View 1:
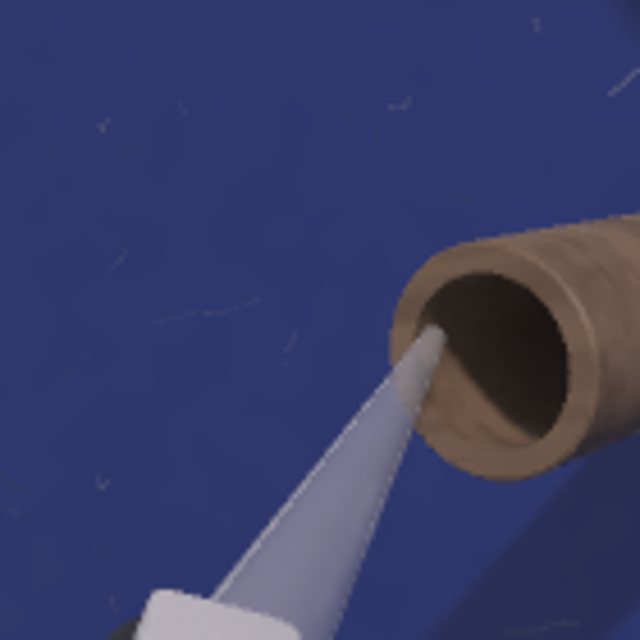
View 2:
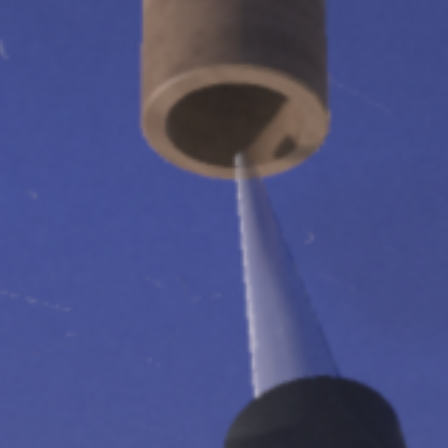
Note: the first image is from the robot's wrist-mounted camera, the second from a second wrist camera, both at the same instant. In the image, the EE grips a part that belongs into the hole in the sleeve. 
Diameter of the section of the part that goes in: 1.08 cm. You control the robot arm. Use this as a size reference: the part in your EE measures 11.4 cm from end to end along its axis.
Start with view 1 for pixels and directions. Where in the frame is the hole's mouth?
(488, 363)

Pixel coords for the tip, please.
(435, 336)

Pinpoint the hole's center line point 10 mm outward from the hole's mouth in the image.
(429, 381)

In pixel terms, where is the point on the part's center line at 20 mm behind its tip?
(373, 444)

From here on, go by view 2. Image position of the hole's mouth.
(235, 126)

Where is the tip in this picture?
(244, 159)

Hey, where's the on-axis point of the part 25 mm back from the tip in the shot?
(271, 274)

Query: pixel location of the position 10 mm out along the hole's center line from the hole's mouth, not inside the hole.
(236, 196)

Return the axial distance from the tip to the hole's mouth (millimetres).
1

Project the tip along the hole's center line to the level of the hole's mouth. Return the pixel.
(244, 155)

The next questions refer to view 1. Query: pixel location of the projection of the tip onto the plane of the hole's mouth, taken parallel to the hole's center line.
(438, 335)

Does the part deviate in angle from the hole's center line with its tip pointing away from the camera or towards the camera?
away

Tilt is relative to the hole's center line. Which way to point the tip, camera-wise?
Toward the camera.

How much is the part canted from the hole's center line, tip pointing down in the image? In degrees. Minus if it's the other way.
-22.2

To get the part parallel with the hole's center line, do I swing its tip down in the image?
yes

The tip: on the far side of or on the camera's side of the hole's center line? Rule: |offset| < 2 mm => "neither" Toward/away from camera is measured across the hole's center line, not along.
far side

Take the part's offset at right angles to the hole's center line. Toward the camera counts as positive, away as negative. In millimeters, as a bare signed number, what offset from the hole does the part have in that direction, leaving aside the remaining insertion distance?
-5

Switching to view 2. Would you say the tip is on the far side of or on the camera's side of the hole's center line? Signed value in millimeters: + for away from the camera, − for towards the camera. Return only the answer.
+6

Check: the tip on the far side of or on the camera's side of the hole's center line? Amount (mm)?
6 mm to the far side

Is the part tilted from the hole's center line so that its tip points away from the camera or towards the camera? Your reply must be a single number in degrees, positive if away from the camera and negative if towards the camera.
+23.5
